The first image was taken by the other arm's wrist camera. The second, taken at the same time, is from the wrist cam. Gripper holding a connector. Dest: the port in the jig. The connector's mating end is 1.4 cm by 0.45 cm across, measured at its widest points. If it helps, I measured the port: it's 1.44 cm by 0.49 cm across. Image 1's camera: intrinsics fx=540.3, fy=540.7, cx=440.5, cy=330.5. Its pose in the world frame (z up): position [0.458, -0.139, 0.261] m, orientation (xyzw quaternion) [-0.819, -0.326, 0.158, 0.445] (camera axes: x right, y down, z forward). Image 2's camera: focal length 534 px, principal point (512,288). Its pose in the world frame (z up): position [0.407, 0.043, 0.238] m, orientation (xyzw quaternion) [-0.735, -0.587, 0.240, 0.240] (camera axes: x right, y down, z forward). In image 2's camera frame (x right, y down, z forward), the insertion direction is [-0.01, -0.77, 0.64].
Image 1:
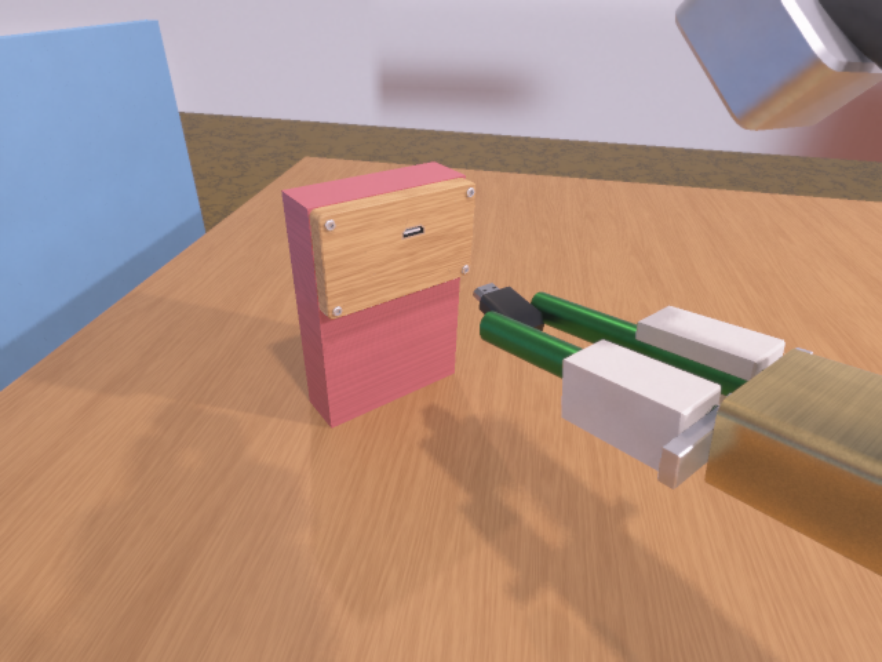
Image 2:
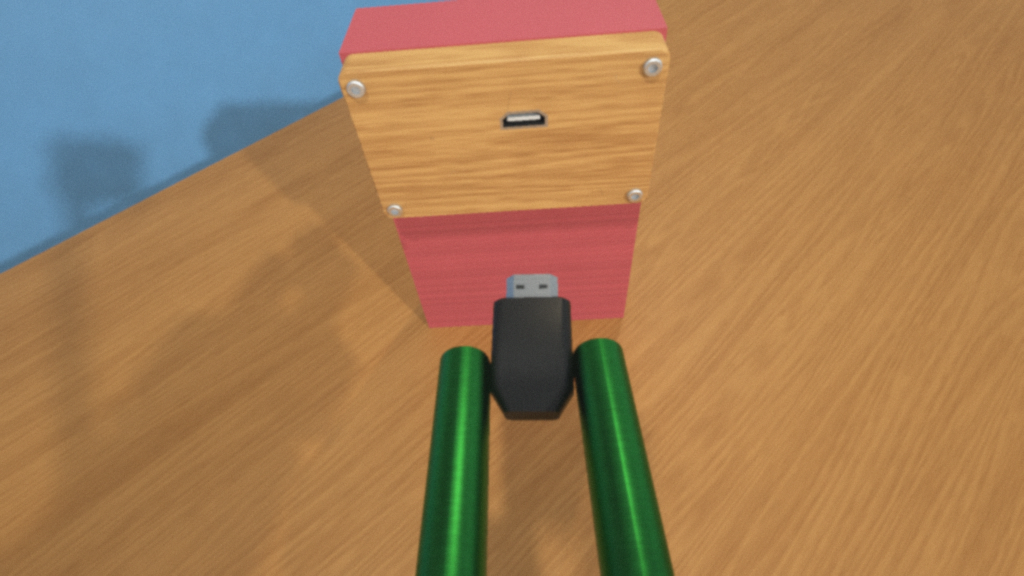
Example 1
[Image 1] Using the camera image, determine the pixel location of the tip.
(483,288)

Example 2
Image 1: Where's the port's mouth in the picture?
(413,231)

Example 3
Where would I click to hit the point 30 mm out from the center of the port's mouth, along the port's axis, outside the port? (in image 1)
(444,249)

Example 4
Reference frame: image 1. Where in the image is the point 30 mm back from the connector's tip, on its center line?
(521,321)

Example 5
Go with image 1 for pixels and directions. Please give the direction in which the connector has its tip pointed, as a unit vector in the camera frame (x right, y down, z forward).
[-0.56, -0.58, 0.60]

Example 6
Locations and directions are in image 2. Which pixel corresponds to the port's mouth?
(523,119)

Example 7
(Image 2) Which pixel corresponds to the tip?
(532,278)

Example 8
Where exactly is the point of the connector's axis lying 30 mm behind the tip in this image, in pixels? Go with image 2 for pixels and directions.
(532,380)

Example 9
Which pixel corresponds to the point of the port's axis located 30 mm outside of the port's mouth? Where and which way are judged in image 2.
(526,175)

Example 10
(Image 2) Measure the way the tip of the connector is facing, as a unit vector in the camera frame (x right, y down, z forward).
[0.02, -0.85, 0.53]

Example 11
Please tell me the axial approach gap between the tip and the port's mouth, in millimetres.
64 mm

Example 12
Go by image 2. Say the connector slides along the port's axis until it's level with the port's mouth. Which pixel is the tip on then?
(525,140)

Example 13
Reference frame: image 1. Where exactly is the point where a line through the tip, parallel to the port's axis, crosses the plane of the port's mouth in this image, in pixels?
(413,244)

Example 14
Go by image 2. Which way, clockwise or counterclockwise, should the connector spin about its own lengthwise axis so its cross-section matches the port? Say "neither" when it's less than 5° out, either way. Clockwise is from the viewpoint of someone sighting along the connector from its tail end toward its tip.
neither

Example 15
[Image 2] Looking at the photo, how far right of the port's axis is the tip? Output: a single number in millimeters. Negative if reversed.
0

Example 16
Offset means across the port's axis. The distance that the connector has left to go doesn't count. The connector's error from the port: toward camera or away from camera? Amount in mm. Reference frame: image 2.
Away from camera, 8 mm.

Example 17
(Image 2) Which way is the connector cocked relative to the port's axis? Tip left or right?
Right

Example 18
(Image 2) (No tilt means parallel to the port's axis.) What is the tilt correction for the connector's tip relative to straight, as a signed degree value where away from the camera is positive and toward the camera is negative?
+7.4°

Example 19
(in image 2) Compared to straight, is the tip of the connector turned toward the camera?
Yes

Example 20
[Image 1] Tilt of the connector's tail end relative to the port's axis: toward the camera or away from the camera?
Away

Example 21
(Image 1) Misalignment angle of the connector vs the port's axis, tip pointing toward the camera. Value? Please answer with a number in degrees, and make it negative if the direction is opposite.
2.6
